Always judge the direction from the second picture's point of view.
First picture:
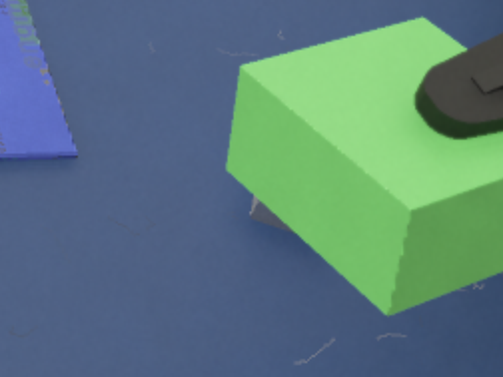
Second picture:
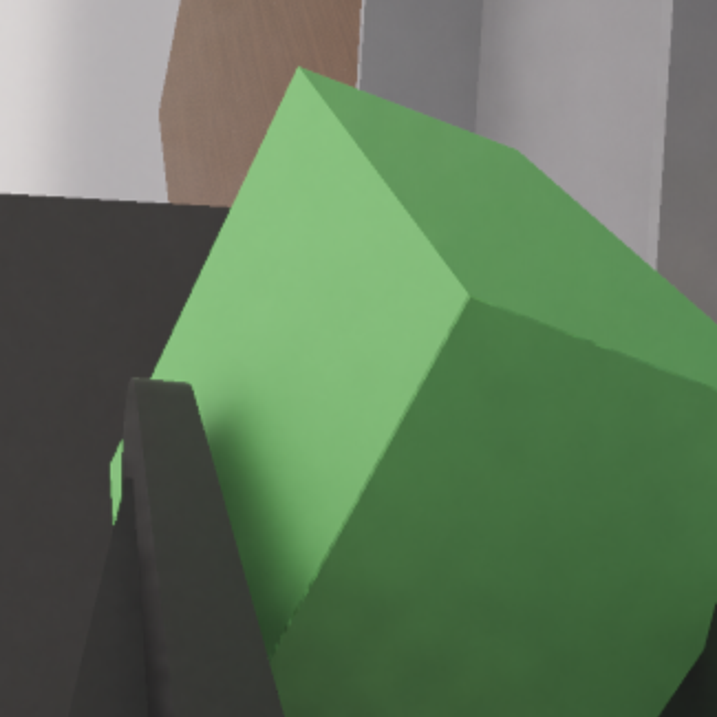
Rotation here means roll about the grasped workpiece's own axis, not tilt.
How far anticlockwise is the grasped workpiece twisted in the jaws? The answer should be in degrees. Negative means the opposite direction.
-17.6
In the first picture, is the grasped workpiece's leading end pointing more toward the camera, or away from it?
toward
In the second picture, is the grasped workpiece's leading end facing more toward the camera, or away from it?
away
